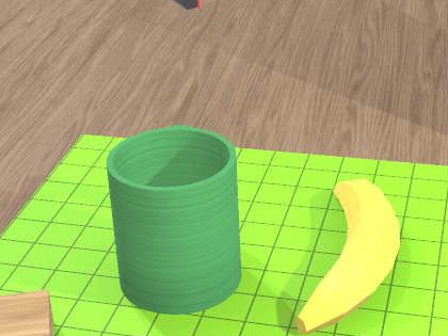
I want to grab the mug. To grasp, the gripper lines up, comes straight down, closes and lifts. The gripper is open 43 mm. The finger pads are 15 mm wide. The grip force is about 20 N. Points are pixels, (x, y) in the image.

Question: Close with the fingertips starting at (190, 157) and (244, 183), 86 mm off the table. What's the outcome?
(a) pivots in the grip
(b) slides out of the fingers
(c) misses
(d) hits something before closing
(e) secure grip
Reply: c
